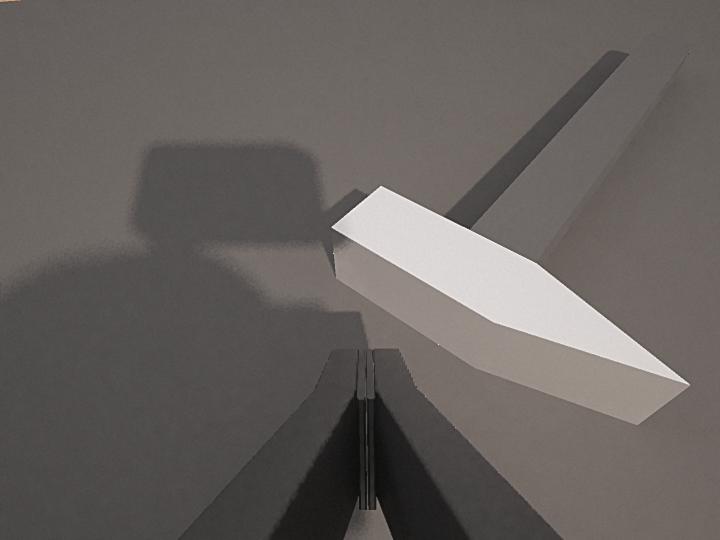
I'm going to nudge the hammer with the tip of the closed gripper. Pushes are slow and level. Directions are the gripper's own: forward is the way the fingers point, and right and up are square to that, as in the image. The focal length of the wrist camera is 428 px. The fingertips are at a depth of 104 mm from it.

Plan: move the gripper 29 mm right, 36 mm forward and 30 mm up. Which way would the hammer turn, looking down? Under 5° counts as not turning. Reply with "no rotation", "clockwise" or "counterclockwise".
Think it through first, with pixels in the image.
The push goes from [366, 395] to [456, 251].
In the image, it goes mostly up.
The center of mass is at [479, 265]. Projected to the push's height, it's at [482, 256].
The push's line passes left of the center of mass.
Pushing up, left of the center of mass, turns it clockwise.
Answer: clockwise
